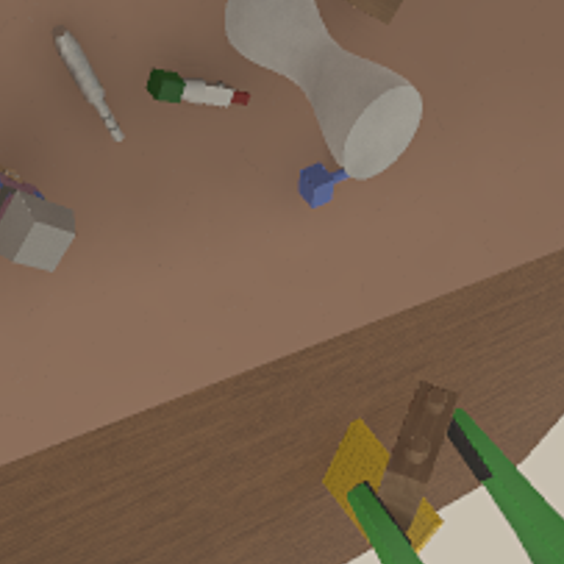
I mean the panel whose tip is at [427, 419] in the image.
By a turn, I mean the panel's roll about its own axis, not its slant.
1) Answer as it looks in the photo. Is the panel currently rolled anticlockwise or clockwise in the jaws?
anticlockwise
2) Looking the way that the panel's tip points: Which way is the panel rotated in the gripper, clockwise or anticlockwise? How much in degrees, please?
clockwise, 28 degrees
